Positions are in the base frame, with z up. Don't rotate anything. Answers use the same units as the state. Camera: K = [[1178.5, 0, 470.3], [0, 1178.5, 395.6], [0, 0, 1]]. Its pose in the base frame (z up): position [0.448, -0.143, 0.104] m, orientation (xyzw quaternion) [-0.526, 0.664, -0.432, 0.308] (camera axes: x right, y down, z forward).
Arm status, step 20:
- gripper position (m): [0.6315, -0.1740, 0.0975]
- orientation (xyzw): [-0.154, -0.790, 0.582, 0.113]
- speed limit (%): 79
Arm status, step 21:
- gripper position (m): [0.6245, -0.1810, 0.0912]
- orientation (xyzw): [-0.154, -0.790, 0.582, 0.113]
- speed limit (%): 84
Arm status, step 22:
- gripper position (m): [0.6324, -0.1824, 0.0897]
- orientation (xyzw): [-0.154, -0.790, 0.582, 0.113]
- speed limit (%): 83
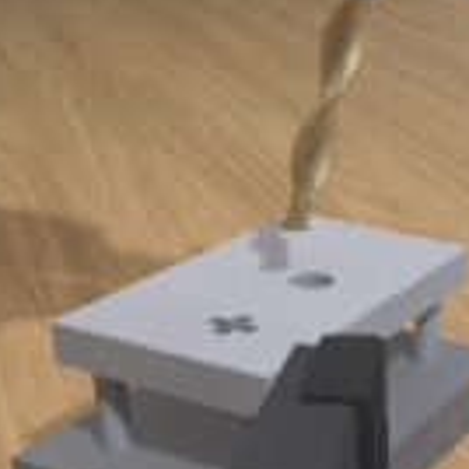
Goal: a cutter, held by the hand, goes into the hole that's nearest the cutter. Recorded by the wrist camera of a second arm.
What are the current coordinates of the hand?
[0.6324, -0.1824, 0.0897]
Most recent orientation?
[-0.154, -0.790, 0.582, 0.113]
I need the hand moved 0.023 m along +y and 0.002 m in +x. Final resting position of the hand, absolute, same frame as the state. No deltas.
[0.6344, -0.1594, 0.0897]
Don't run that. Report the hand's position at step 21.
[0.6245, -0.1810, 0.0912]
